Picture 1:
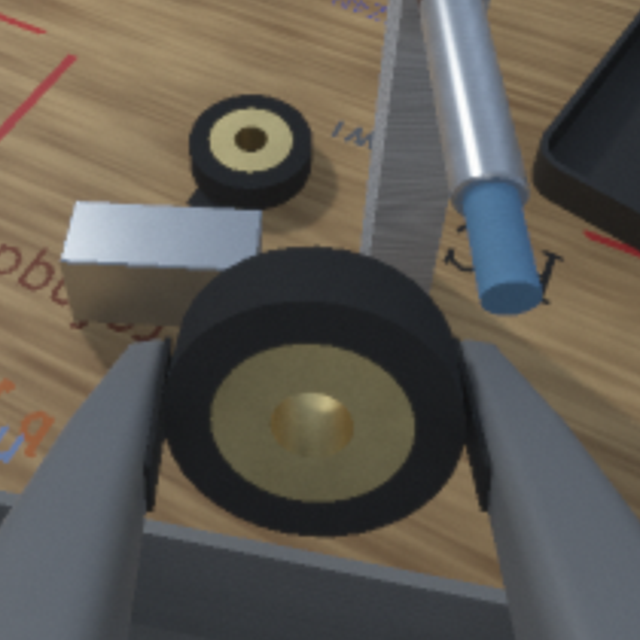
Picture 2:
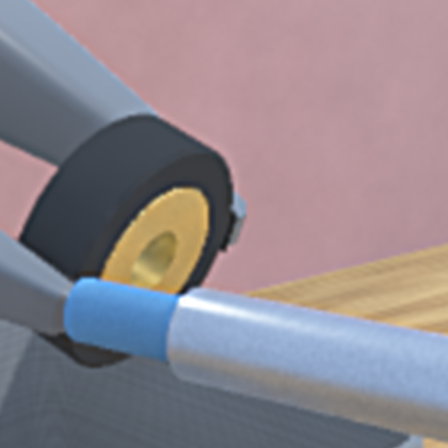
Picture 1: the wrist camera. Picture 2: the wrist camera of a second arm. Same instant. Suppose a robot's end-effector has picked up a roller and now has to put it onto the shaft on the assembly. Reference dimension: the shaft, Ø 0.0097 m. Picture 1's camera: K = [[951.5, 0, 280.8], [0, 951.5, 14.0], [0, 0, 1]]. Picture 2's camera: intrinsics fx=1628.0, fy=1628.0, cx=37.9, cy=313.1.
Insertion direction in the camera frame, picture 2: [0.78, 0.18, -0.60]
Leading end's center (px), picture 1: (315, 360)

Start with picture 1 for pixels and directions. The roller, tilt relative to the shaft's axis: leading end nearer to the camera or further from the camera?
Further
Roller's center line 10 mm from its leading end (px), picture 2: (110, 233)

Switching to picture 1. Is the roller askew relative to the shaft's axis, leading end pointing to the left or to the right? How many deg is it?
Right, 1°
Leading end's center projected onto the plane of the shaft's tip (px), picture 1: (314, 310)
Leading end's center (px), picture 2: (153, 262)
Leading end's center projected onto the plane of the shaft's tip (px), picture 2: (196, 270)
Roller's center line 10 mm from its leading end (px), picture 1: (312, 409)
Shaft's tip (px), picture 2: (83, 309)
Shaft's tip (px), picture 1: (511, 298)
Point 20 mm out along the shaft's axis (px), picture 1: (536, 425)
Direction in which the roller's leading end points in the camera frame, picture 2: [0.71, 0.50, -0.50]

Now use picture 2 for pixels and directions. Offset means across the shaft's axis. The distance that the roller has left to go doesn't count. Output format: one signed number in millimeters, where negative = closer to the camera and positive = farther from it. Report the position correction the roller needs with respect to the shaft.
-29.3

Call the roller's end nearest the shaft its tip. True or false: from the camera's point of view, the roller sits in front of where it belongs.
False

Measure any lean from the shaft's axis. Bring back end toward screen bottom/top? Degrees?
Toward screen bottom, 20°
